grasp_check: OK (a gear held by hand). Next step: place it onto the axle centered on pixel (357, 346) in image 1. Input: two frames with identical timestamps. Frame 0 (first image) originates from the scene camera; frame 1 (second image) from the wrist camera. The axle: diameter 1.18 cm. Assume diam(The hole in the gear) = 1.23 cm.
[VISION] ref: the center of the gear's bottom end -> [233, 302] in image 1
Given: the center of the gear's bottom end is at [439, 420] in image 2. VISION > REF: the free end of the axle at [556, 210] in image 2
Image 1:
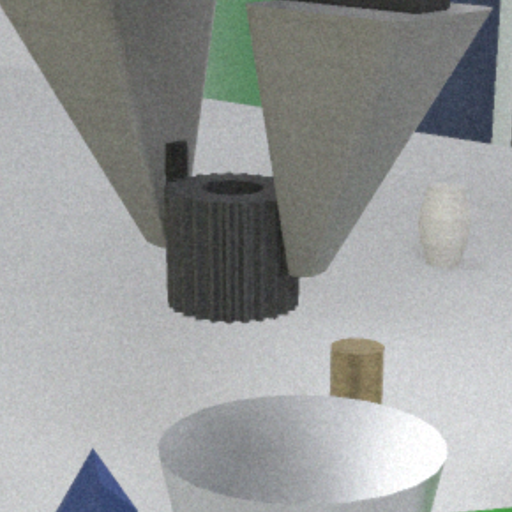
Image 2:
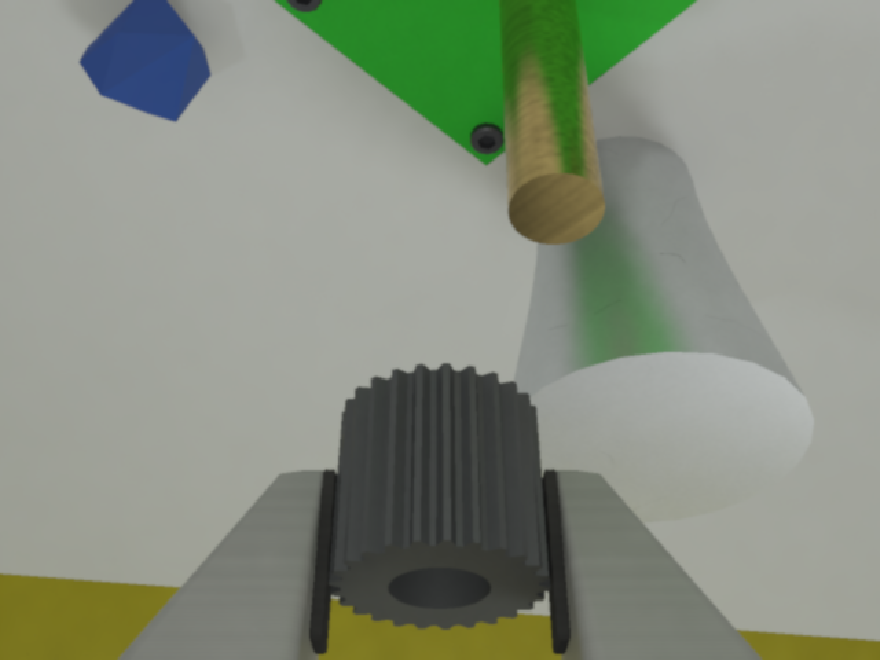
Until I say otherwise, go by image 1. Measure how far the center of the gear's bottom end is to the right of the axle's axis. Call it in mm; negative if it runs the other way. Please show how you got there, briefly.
Leading end at [233, 302], axle at [357, 346]
Gap along the axis ≈ 13.4 mm
Pushed straight on, it lands at [234, 364]
Its miss has a component of 123.2 px to the left
Scale that way ≈ 4.72 px/mm
Offset = 123.2 / 4.72 = 26.1 mm
So: -26.1

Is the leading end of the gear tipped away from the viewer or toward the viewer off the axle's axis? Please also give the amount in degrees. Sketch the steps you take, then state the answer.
If it were straight, the gear would be seen about 74° from end-on
It's seen about 72° from end-on
Its tail end leans 74 - 72 = 2° toward the viewer, so its leading end points away from the viewer
So: 2° away

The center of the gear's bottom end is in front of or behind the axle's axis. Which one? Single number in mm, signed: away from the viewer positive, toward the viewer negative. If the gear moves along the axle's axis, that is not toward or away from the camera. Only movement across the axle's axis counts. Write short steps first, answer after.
Image 1: leading end at [233, 302], axle at [357, 346]
Image 2: leading end at [439, 420], axle at [556, 210]
Let g be the gap along the axis, d the offset away from image 1's camera, and s the offset to the right in image 1
s ≈ -26.1 mm
In image 1 it looks 8.1 mm out along the axis: 0.95 g + 0.31 d + 0.01 s = 8.1
In image 2 it looks 26.3 mm out along the axis: 0.68 g - 0.67 d - 0.3 s = 26.3
Solving: g = 13.4 mm, d = -14.0 mm
So: -14.0

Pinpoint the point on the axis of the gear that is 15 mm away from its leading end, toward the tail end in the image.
[232, 230]

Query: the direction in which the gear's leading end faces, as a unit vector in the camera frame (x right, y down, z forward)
[-0.05, 0.92, 0.38]

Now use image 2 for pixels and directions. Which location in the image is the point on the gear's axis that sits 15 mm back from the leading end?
[439, 522]

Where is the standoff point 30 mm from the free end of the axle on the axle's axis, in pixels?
[574, 410]

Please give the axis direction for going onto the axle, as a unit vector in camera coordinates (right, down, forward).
[0.02, -0.76, 0.65]

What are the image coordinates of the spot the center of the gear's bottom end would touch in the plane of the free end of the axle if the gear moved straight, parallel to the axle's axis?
[441, 343]

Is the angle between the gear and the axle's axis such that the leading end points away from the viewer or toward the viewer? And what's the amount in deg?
2° toward
